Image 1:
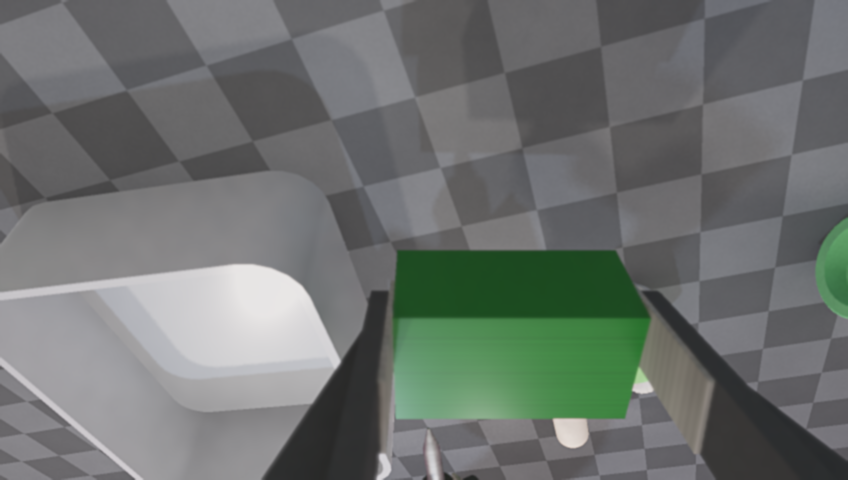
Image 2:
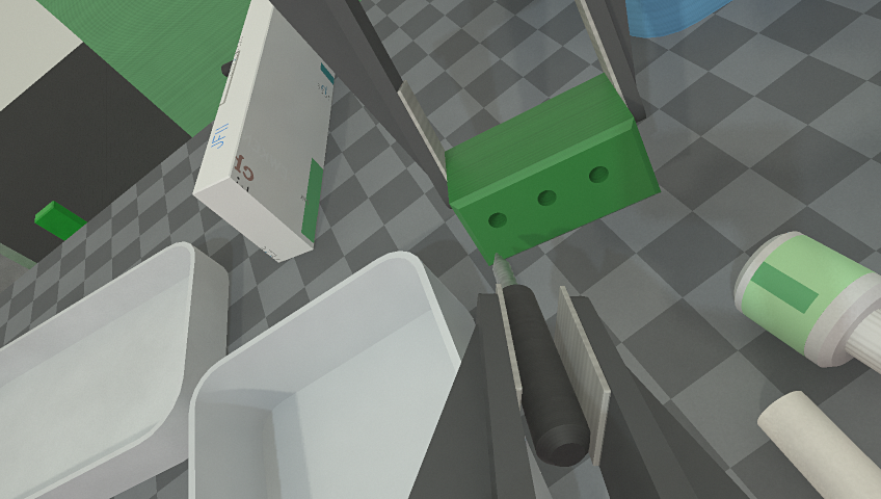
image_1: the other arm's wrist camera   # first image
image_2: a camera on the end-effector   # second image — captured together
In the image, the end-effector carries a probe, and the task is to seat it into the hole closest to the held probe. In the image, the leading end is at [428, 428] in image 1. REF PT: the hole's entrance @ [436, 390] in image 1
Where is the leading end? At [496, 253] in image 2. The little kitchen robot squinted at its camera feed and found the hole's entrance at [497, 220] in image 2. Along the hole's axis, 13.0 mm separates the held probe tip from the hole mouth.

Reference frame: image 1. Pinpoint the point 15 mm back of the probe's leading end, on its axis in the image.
[434, 471]

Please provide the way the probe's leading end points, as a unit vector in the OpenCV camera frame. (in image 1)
[-0.12, -0.88, -0.45]

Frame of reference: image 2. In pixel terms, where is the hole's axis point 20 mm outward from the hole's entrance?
[507, 269]

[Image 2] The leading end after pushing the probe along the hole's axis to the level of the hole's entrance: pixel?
[491, 223]

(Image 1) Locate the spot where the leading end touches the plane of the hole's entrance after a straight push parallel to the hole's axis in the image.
[428, 390]

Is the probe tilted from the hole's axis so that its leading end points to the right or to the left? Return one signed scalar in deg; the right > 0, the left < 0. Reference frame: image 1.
-7

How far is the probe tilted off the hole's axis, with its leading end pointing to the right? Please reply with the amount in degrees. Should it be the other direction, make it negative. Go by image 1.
-7

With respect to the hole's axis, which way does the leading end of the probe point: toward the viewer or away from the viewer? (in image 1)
away

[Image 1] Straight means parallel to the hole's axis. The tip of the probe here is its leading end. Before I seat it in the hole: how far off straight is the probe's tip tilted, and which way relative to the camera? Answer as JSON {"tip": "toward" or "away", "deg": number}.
{"tip": "away", "deg": 4}
